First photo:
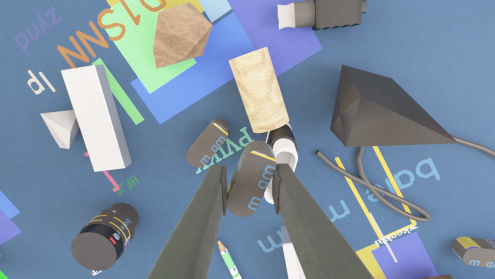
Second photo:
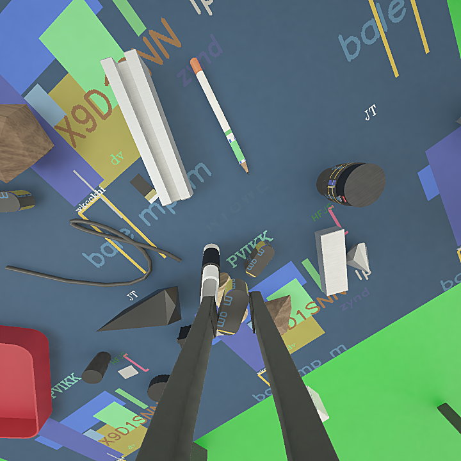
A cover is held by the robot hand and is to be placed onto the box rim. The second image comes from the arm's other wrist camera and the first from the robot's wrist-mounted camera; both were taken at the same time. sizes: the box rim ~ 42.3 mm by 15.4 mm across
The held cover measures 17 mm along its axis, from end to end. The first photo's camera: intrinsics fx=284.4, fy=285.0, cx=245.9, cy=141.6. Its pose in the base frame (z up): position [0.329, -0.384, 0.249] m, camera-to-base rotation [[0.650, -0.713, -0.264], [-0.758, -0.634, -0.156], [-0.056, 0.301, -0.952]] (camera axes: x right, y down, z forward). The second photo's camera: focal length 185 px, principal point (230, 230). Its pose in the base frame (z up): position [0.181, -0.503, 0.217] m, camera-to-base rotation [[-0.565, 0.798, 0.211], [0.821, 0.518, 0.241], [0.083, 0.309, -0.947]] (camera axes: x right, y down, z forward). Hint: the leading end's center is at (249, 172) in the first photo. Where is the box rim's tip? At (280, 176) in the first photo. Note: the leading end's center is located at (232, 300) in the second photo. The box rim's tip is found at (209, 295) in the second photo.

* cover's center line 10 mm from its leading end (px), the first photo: (250, 179)
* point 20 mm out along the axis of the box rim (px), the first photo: (282, 190)
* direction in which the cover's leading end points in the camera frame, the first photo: [-0.02, -0.33, 0.94]
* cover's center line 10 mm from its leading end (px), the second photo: (232, 307)
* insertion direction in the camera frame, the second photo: [-0.08, -0.31, 0.95]
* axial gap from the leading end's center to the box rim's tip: 4.6 mm
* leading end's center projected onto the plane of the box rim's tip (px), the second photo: (231, 296)
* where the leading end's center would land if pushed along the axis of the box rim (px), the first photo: (250, 169)
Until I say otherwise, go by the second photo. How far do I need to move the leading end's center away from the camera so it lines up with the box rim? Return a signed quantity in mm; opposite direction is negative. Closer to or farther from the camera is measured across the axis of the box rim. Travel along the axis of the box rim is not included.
-2.9
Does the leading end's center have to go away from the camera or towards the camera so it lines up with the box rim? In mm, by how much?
2.9 mm towards
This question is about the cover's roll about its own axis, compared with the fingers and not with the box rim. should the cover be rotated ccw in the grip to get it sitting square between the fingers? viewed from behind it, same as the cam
yes
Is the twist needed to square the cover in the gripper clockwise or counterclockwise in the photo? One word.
counterclockwise
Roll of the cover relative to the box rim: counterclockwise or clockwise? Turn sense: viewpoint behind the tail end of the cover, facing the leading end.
clockwise
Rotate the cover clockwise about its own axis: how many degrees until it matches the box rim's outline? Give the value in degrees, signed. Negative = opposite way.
-9
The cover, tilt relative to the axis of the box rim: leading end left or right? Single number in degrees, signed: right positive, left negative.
5
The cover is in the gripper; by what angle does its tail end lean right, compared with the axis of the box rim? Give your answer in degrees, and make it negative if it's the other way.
-5
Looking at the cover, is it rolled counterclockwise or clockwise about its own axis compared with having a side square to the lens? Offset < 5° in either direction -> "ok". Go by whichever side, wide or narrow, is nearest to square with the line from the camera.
clockwise
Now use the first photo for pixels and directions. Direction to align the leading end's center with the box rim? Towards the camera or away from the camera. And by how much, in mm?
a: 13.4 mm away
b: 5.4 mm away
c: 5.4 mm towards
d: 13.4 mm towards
b
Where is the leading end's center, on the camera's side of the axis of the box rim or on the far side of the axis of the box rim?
camera's side
